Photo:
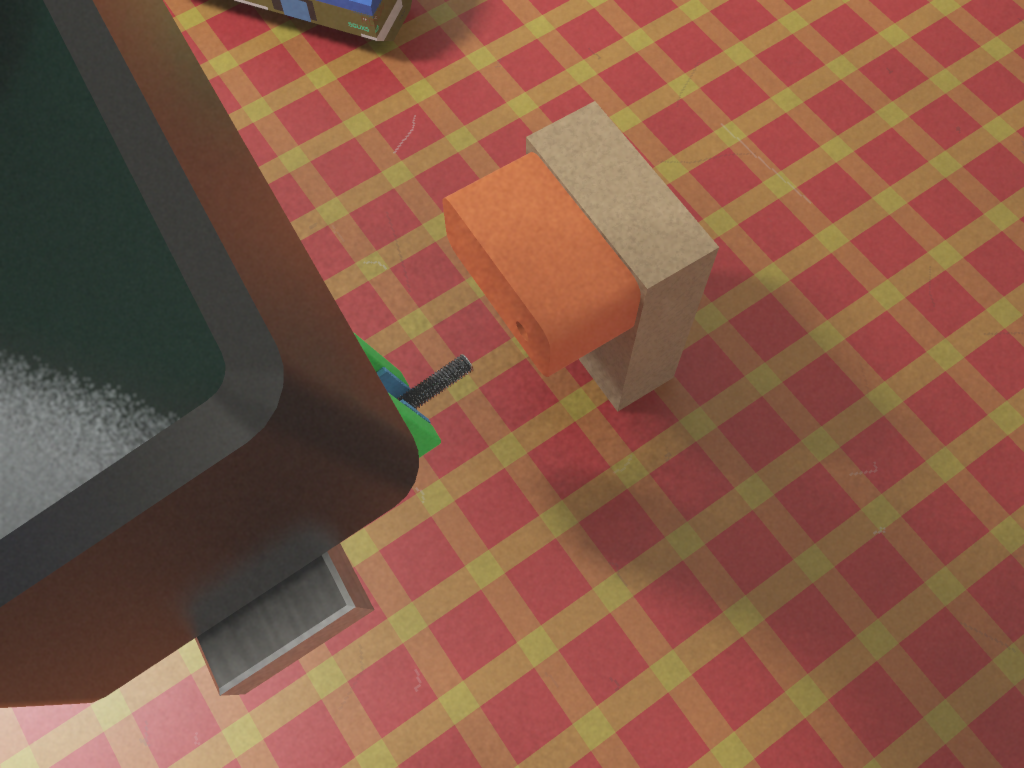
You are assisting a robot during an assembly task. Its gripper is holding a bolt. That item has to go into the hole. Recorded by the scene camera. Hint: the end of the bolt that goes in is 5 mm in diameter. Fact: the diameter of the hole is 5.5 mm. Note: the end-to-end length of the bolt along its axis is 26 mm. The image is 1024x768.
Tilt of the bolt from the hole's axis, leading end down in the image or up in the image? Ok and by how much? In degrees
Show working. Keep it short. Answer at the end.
Leading end at (467,362)
10 mm back along its center line: (432,386)
If it were straight, that would be at (430,383)
The difference has a component of 3.4 px down in the image
At about 4.35 px/mm, that's 3.4 / 4.35 = 0.8 mm
Its tail end leans asin(0.8 / 10) = 5° that way, so its leading end points up in the image
So: 5° up
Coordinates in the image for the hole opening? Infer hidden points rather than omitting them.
(522,331)
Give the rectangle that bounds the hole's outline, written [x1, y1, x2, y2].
[516, 321, 528, 341]
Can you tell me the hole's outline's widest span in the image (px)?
23
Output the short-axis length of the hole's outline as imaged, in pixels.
6
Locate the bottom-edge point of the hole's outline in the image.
(528,341)
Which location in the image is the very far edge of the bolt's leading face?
(465,363)
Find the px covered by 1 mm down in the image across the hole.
4.2
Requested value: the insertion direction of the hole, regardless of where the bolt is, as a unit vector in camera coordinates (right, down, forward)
[0.84, -0.49, 0.21]
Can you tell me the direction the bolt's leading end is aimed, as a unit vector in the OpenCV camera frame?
[0.80, -0.56, 0.24]
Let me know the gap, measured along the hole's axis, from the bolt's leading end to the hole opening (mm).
15.1
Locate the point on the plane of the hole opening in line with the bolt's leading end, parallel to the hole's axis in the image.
(522,330)
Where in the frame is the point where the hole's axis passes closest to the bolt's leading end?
(467,362)
